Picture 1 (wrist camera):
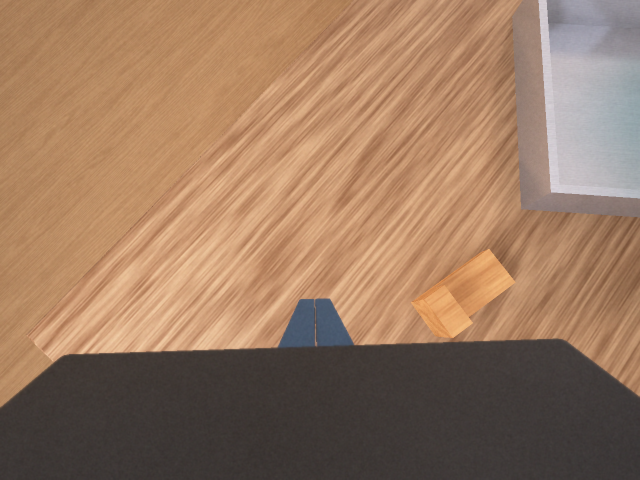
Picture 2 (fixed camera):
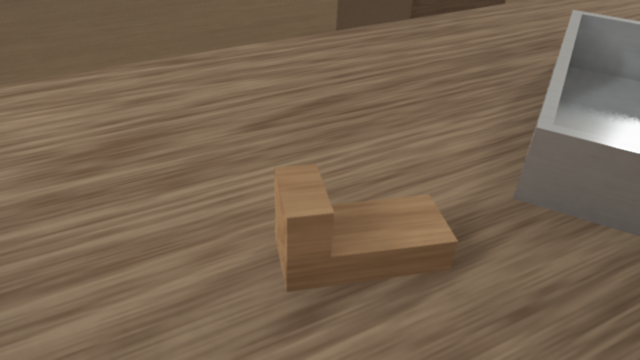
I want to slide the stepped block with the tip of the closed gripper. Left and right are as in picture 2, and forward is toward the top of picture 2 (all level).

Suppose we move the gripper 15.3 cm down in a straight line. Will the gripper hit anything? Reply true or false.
false
